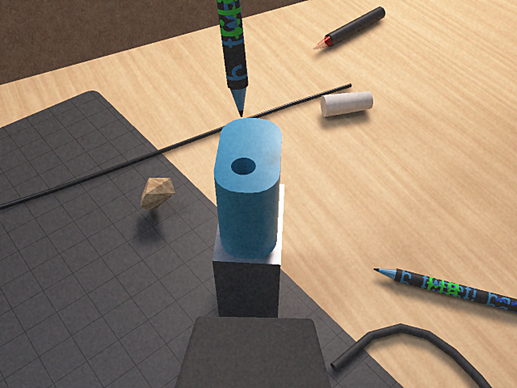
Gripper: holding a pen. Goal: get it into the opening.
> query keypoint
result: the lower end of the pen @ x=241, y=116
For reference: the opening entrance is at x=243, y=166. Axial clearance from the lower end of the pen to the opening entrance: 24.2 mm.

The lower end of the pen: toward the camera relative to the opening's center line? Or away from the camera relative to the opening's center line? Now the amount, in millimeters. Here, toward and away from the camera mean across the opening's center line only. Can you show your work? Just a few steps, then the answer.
Bottom at x=241, y=116, opening at x=243, y=166
Gap along the axis ≈ 24.2 mm
Pushed straight in, it lands at x=243, y=166
Its miss has a component of 0.0 px toward the camera
Scale that way ≈ 1.8 px/mm
Offset = 0.0 / 1.8 = 0.0 mm
So: 0.0 mm

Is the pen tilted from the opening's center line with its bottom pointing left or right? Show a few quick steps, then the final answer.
Bottom at x=241, y=116
30 mm back along its center line: x=232, y=32
If it were straight, that would be at x=238, y=39
The difference has a component of 6.6 px left
At about 3.21 px/mm, that's 6.6 / 3.21 = 2.1 mm
Its back end leans asin(2.1 / 30) = 4° that way, so its bottom points right
So: right

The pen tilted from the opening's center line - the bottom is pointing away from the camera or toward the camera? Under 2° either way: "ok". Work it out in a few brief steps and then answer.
If it were straight, the pen would be seen about 51° from end-on
It's seen about 62° from end-on
Its back end leans 62 - 51 = 11° away from the camera, so its bottom points toward the camera
So: toward

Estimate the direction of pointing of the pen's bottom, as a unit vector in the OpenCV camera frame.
[0.08, 0.79, 0.61]

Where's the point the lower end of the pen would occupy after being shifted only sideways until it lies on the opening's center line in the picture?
x=241, y=116
